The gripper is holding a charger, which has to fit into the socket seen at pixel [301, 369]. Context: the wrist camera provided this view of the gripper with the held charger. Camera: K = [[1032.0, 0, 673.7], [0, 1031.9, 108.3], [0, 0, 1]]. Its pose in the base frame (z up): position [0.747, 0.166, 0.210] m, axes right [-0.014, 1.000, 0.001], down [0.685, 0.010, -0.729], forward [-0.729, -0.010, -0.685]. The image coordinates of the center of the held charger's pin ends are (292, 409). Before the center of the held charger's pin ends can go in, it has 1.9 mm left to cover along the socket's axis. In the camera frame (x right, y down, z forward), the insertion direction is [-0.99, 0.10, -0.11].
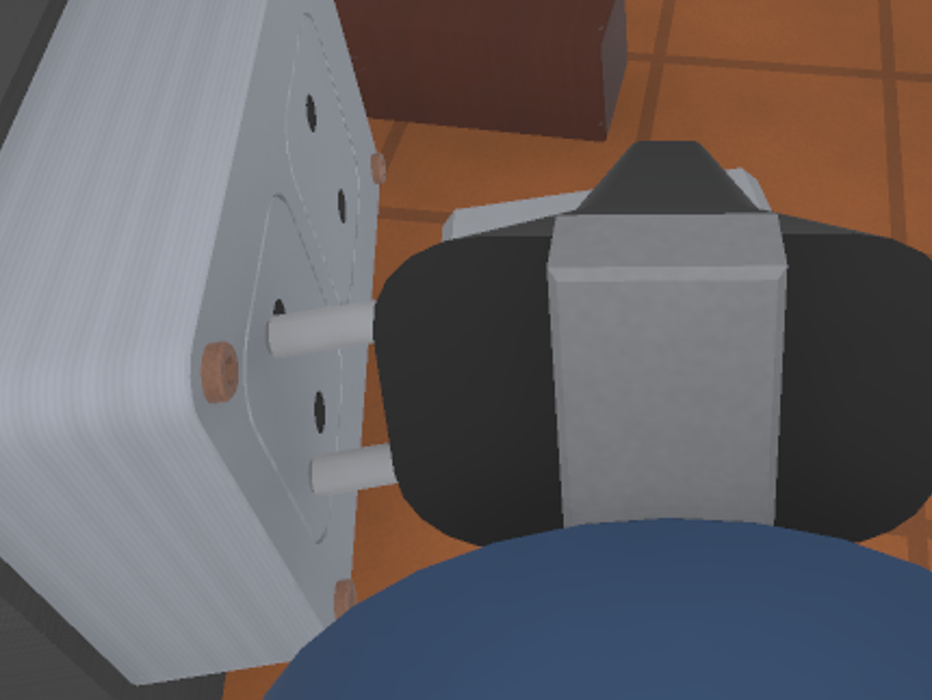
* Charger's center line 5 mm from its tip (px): (340, 401)
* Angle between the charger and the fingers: 98 degrees
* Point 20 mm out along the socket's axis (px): (472, 347)
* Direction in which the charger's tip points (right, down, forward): [-0.98, 0.14, -0.11]
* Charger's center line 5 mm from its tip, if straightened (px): (340, 403)
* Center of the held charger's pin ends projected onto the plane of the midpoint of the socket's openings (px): (273, 412)
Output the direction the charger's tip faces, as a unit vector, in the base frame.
[0.19, -0.98, -0.03]
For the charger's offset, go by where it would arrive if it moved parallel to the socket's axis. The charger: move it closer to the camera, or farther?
Farther
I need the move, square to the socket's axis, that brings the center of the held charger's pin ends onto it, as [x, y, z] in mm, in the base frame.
[-9.9, -1.7, -7.4]
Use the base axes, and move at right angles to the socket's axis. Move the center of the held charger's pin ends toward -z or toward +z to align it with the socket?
-z
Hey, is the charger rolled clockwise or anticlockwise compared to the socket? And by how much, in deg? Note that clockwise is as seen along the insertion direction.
Clockwise, 18 degrees
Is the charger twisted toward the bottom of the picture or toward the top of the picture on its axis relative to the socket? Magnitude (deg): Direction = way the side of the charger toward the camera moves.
Up, 18 degrees
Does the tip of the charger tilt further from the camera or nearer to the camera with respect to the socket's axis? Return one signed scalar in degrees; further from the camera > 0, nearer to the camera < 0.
1
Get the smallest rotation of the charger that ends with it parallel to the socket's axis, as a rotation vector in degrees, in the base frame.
[-1, 0, -1]
